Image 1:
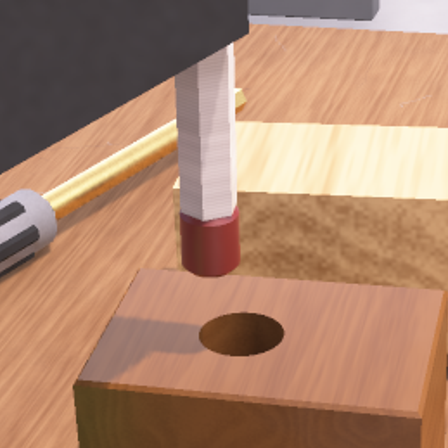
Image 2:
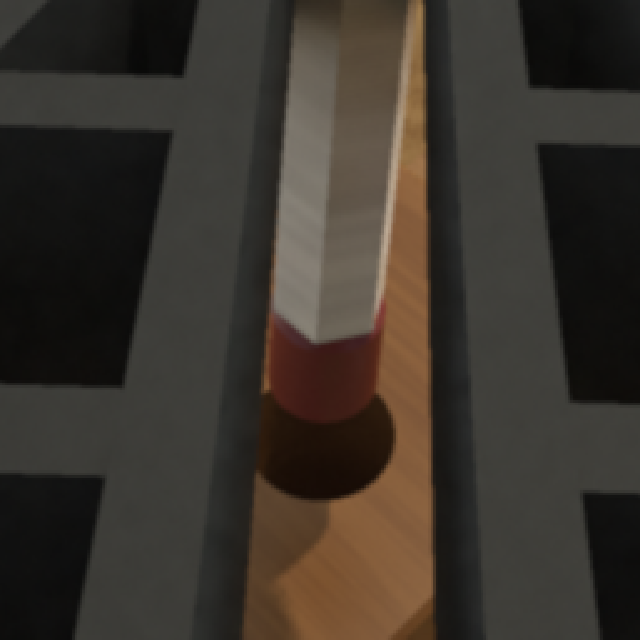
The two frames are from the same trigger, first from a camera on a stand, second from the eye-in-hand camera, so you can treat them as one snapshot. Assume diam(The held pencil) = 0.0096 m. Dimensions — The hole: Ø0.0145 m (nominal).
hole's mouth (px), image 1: [241, 333]
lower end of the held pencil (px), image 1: [211, 266]
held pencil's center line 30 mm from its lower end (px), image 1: [205, 98]
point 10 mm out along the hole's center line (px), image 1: [239, 282]
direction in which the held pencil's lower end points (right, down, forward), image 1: [0.06, 0.87, 0.50]
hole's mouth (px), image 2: [320, 433]
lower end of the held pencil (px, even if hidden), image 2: [322, 381]
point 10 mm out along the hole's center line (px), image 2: [322, 366]
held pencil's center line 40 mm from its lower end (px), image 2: [352, 29]
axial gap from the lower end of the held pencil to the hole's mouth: 15 mm
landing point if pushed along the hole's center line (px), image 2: [320, 482]
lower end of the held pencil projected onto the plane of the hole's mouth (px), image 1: [215, 343]
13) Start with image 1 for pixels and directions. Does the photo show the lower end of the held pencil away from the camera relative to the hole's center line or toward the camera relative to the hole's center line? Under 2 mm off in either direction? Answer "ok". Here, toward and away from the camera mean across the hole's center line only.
toward
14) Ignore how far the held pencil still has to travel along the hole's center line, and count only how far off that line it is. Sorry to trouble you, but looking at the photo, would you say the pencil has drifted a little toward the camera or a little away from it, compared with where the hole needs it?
toward
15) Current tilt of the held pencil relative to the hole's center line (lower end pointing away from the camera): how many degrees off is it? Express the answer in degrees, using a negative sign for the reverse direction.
+2
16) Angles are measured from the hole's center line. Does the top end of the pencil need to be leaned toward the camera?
No
